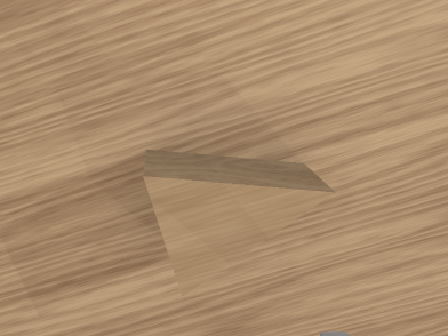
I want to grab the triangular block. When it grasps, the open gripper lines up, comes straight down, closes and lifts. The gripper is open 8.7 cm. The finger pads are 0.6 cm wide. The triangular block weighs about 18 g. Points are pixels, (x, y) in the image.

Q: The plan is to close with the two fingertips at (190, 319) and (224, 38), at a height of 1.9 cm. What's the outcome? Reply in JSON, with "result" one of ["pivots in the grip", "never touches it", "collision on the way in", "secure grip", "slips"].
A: {"result": "secure grip"}
